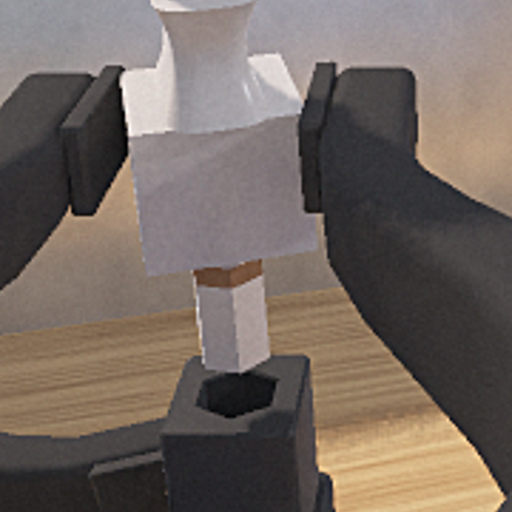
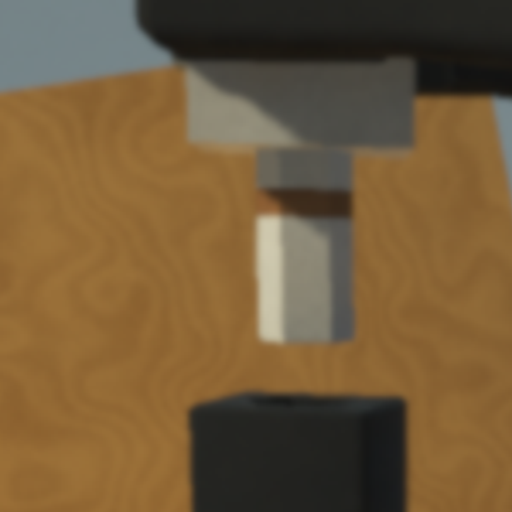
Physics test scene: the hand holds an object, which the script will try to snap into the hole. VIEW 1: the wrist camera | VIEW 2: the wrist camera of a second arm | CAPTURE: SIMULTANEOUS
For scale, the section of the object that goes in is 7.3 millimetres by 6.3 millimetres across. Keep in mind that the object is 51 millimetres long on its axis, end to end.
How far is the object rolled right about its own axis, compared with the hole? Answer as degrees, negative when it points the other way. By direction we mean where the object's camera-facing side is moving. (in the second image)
17
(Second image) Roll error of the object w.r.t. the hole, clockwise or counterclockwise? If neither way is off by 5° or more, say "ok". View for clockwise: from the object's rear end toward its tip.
counterclockwise
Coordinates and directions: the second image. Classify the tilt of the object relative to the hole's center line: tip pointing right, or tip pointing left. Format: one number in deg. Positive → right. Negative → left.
0
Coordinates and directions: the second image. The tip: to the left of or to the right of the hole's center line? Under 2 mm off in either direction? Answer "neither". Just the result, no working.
neither
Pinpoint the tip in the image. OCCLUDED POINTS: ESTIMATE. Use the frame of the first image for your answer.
(235, 354)
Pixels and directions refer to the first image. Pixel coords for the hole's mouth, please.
(237, 392)
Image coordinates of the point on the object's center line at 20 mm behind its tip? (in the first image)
(217, 171)
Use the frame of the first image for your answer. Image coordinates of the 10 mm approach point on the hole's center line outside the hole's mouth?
(229, 305)
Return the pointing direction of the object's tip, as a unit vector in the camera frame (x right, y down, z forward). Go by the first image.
[0.03, 0.93, 0.36]
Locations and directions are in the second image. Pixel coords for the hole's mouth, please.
(302, 400)
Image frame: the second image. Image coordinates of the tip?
(307, 340)
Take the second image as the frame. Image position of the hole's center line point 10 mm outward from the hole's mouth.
(299, 271)
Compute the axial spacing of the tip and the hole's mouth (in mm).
4.7
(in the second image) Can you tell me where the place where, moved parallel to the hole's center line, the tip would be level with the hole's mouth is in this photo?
(308, 400)
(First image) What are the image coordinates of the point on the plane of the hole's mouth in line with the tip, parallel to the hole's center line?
(239, 394)
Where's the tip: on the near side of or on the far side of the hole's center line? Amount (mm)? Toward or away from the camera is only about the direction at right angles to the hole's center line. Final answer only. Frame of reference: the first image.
0.5 mm to the near side
